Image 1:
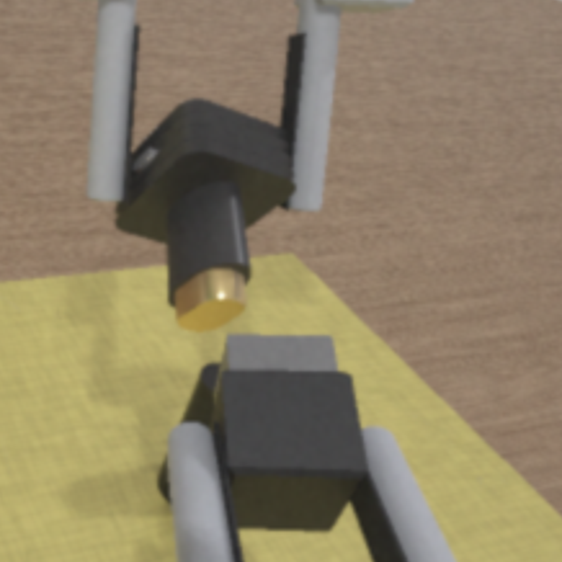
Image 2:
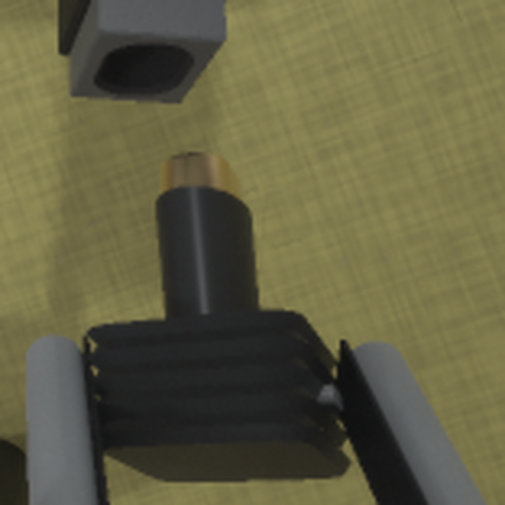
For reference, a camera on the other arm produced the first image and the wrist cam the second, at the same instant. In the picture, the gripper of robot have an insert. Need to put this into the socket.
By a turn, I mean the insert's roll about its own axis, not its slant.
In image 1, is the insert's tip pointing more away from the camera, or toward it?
Toward
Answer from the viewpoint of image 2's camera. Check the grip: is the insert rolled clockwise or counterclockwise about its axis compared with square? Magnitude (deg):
Counterclockwise, 24°
